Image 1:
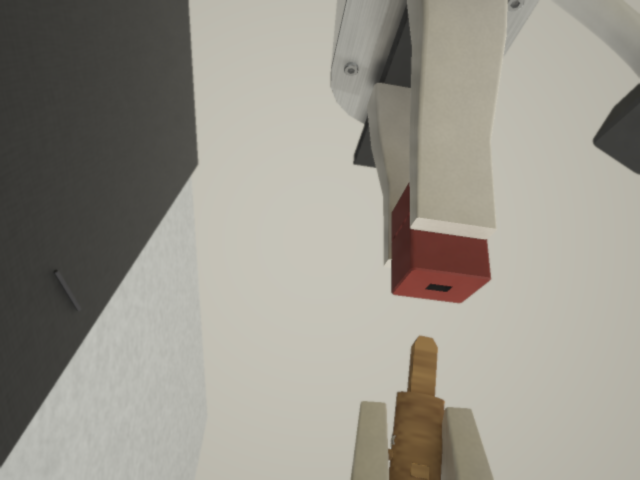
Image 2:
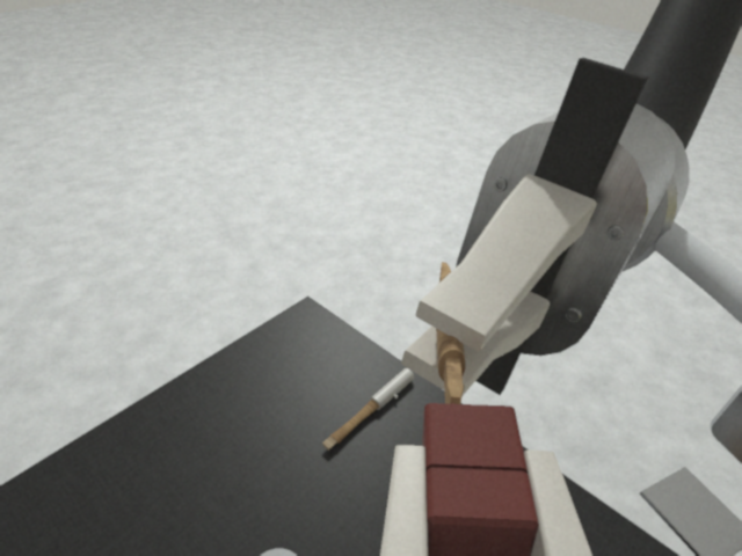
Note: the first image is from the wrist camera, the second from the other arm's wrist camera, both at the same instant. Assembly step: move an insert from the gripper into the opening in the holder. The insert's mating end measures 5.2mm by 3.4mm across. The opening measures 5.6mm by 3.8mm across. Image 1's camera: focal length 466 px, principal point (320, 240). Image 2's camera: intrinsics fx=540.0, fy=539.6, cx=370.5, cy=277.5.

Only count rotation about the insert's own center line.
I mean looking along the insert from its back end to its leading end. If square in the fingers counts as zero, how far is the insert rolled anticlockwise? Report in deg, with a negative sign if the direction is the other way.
-9
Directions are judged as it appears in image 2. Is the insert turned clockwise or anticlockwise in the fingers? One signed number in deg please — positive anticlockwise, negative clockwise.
9
